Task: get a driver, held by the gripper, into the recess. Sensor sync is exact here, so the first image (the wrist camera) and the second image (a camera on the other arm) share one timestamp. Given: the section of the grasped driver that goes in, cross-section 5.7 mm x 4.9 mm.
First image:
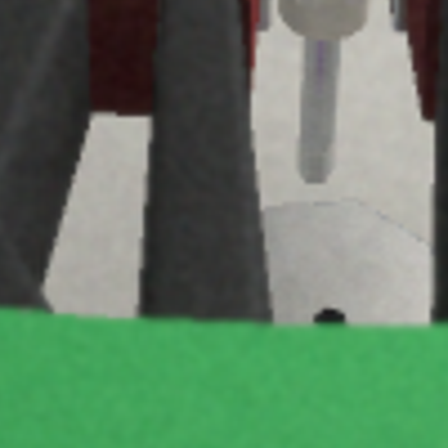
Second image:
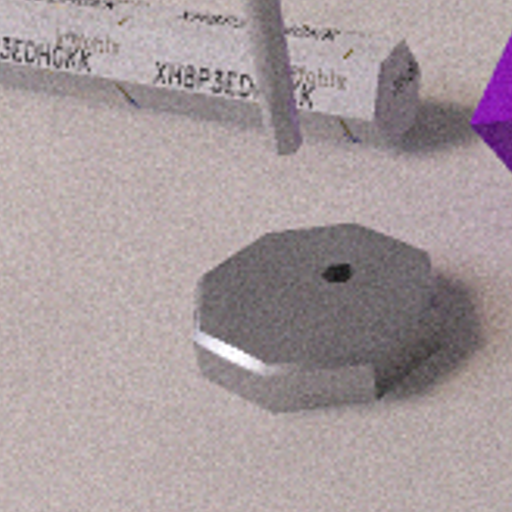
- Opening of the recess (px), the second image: x=338, y=273
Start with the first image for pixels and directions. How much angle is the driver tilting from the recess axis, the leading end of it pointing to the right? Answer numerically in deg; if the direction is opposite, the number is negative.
2
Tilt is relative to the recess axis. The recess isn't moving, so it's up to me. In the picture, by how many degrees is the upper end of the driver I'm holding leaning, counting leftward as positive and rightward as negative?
2°
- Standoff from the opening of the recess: 32.4 mm
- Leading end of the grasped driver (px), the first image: x=314, y=172
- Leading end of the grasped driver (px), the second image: x=285, y=148
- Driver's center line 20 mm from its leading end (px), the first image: x=319, y=94
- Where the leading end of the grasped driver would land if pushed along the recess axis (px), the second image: x=313, y=308
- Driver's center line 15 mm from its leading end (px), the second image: x=271, y=64
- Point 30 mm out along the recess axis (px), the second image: x=316, y=127
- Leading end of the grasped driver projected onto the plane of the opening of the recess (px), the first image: x=303, y=275
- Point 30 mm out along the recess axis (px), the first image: x=344, y=230
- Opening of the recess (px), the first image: x=330, y=321
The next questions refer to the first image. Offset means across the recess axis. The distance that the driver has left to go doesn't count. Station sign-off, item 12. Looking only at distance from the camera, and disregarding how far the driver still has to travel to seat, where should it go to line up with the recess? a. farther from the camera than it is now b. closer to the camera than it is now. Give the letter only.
b
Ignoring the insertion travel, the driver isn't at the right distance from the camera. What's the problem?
It's too far from the camera.
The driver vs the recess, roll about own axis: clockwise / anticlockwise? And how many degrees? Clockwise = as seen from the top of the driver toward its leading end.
Can't tell exactly from this view: probably between 5° anticlockwise and 38° anticlockwise. I'd look again from closer, or from another side.
